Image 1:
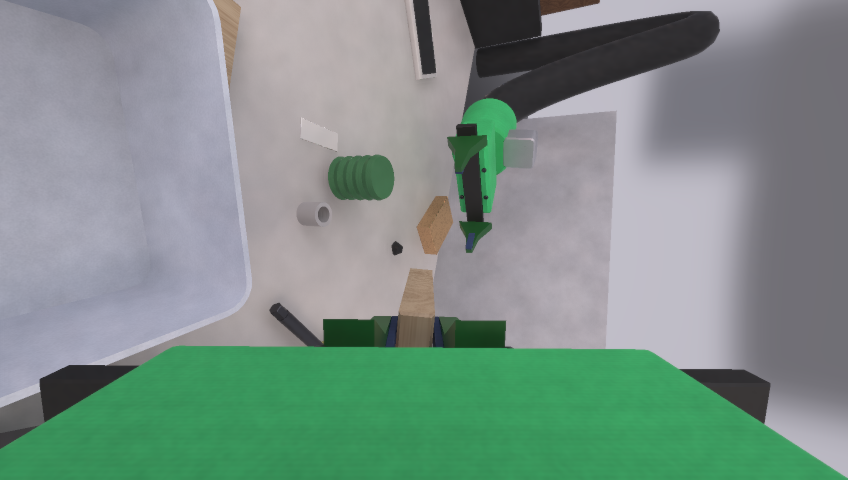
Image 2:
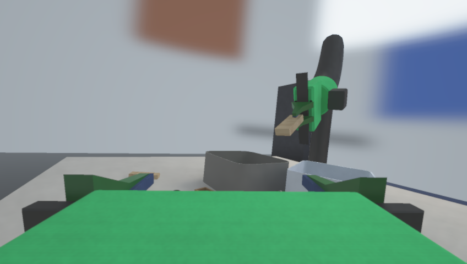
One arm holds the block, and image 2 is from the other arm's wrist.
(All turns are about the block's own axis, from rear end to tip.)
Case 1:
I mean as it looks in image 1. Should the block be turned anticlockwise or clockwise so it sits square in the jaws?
anticlockwise
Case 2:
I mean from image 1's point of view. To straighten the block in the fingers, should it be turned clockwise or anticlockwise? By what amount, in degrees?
anticlockwise, 4°
